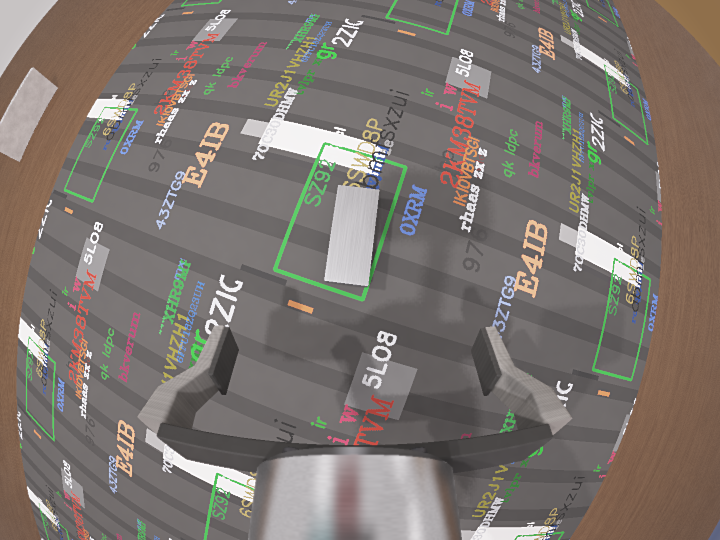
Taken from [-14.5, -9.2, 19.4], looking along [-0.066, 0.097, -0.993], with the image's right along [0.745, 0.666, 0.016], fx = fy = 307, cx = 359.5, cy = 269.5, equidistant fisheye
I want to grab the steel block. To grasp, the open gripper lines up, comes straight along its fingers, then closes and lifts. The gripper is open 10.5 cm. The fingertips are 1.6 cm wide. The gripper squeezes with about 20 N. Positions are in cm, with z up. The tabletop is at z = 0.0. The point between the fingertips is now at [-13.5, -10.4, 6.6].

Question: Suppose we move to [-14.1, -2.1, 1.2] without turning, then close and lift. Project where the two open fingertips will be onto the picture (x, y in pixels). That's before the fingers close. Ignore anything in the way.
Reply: [351, 222] and [509, 227]

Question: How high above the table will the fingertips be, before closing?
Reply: 1.2 cm

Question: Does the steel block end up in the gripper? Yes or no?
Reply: No

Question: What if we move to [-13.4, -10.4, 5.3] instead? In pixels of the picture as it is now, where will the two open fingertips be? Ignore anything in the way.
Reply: [246, 336] and [465, 337]

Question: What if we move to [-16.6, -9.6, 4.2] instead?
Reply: [221, 280] and [422, 282]
